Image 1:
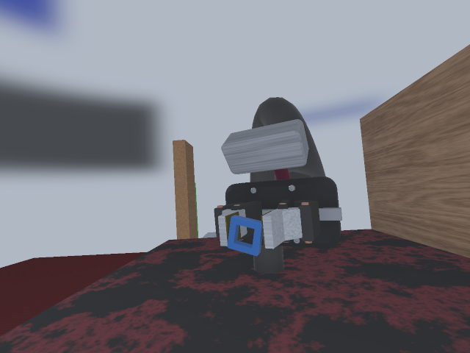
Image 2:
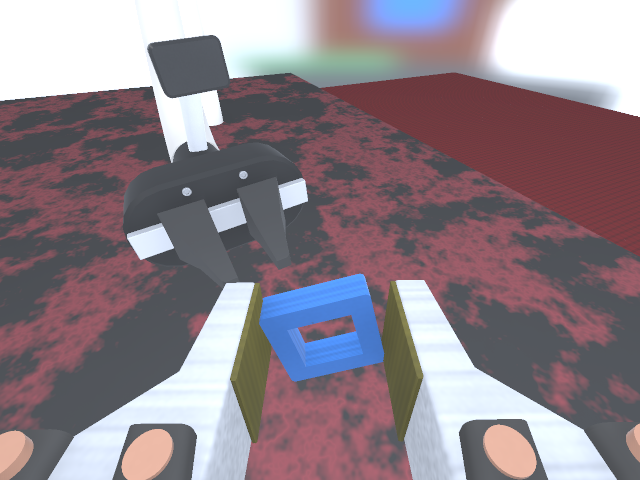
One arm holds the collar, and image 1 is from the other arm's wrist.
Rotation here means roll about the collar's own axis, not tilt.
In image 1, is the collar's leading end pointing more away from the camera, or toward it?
Toward

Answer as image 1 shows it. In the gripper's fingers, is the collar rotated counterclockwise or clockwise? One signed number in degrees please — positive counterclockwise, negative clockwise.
-14

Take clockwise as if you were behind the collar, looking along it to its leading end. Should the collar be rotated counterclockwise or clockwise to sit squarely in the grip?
Clockwise
